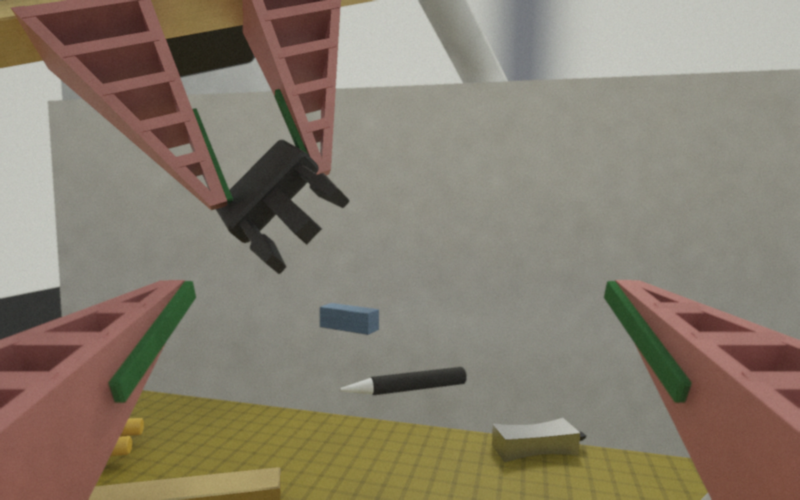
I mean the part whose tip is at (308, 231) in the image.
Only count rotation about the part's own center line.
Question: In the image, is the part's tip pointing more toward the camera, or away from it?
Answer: toward
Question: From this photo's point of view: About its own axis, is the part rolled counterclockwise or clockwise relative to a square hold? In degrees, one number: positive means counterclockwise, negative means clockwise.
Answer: +30
